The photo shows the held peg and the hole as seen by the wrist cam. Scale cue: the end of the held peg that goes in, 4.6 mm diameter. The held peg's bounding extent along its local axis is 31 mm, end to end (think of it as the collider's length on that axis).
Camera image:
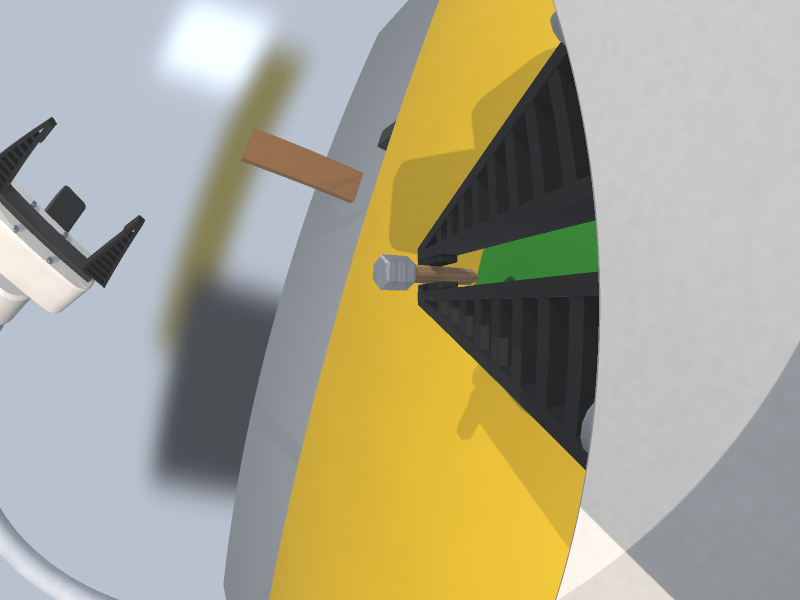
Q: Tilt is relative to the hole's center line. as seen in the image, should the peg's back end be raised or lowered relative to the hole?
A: it should be raised.
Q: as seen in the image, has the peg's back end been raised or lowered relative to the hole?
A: it's been lowered.
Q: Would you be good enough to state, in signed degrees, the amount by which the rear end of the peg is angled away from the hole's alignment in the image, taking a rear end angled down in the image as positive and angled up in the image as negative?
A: +14°
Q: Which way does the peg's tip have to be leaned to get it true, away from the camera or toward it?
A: Toward
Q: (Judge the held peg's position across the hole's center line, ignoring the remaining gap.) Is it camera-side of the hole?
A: No.
